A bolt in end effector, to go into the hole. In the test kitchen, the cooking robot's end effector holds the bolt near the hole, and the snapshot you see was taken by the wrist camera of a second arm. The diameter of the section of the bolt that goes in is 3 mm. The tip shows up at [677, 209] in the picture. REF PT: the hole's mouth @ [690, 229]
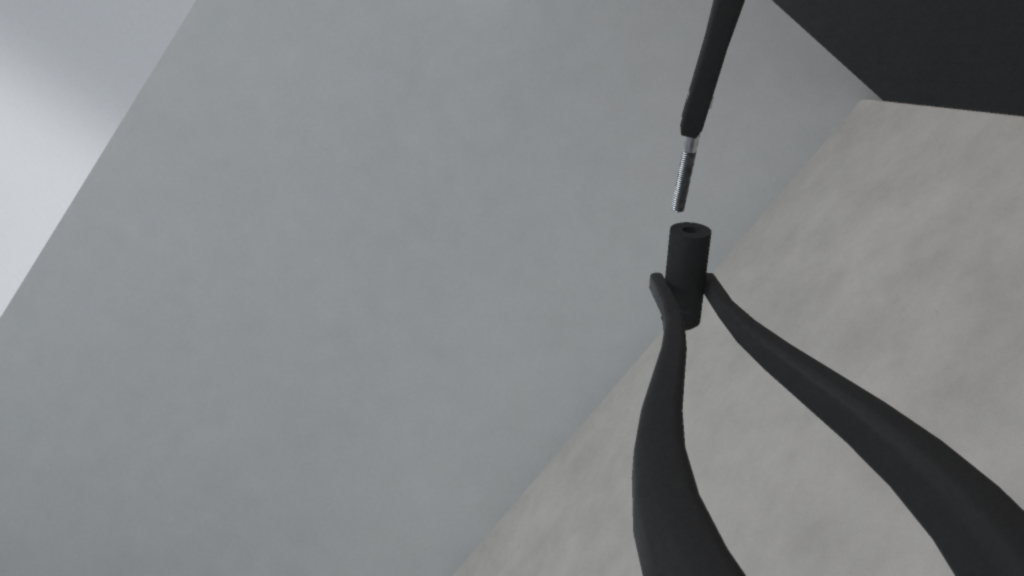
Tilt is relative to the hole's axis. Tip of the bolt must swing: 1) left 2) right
2
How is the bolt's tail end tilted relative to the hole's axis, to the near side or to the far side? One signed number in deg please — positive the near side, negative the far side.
7
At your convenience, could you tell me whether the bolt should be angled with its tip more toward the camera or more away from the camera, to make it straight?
Toward
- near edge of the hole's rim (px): [690, 233]
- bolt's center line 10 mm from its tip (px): [686, 168]
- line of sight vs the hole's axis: 68 degrees
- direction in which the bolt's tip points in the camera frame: [-0.05, 0.82, 0.57]
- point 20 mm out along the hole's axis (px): [700, 142]
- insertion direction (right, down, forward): [0.01, 0.89, 0.46]
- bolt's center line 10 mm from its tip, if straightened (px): [682, 166]
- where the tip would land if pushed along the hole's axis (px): [675, 228]
